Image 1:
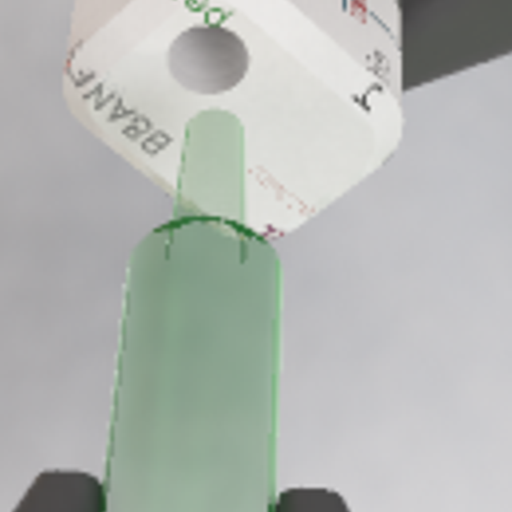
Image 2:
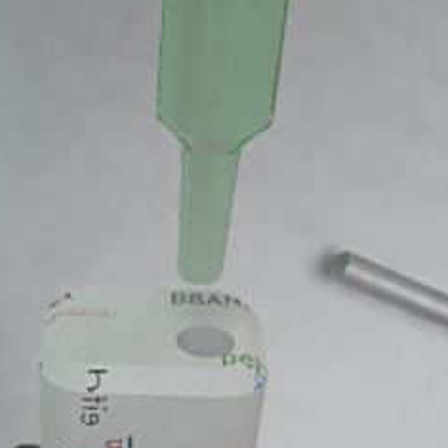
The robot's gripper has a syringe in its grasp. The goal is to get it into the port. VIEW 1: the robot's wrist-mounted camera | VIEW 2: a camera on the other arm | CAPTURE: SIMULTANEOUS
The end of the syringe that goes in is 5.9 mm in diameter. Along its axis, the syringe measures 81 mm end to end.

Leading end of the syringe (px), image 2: (199, 273)
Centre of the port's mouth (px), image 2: (205, 341)
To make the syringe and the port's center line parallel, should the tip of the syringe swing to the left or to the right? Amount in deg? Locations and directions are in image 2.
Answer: 0°
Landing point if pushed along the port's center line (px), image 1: (219, 70)
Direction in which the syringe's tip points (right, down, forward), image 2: [-0.02, 0.77, 0.63]
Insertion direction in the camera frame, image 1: [0.09, -0.71, 0.70]
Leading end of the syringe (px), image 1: (215, 133)
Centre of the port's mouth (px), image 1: (207, 60)
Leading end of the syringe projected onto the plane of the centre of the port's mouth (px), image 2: (193, 340)
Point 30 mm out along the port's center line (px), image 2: (232, 76)
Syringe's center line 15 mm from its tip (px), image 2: (212, 140)
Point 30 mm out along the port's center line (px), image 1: (188, 300)
